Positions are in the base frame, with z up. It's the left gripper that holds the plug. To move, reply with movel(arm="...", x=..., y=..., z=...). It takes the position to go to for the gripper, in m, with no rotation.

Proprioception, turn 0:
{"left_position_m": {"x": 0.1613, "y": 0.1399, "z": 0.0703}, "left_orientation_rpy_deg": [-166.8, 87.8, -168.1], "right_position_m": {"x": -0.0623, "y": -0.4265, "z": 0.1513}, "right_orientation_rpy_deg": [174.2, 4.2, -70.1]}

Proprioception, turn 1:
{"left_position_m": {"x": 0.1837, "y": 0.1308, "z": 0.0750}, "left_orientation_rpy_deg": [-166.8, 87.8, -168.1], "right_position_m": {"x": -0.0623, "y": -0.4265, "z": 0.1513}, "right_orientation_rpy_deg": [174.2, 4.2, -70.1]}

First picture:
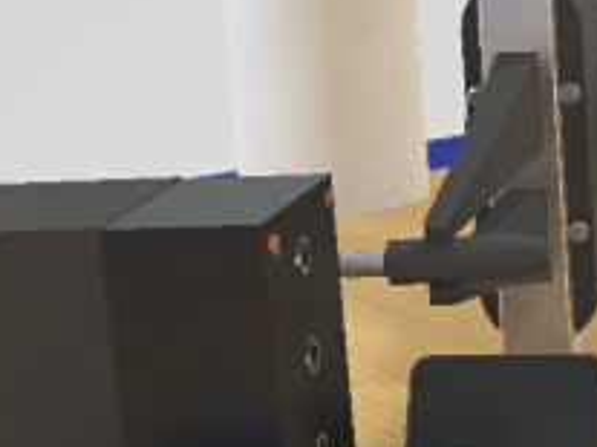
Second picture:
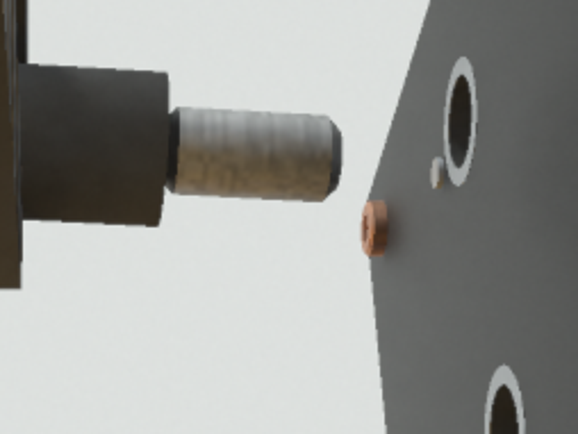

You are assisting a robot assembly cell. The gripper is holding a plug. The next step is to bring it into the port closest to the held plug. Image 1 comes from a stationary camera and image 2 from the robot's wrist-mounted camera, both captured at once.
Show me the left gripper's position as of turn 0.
{"x": 0.1613, "y": 0.1399, "z": 0.0703}
